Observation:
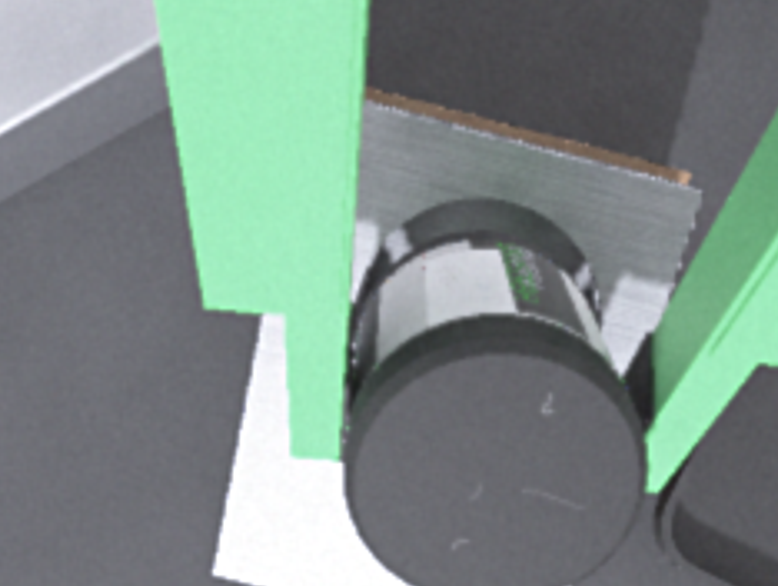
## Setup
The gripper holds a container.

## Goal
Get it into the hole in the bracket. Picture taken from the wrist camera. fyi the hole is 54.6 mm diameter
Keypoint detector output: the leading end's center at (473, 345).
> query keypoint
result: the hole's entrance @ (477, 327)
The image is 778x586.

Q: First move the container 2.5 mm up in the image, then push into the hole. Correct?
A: No. Tilt the container's tail end 4° left and 9° up in the image, pivoting on its leading end. Then make that move, and guide it straight in.
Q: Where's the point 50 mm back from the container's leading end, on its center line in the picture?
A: (490, 451)
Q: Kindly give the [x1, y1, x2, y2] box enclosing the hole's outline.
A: [353, 198, 602, 445]
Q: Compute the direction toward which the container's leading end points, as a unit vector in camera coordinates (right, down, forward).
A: [-0.01, -0.51, 0.86]
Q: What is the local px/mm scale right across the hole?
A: 4.6
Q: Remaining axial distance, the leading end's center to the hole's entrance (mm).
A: Hard to tell when looking along the axis: roughly 0 to 19 mm. A side view would help.
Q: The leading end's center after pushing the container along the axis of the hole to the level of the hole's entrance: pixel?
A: (473, 339)
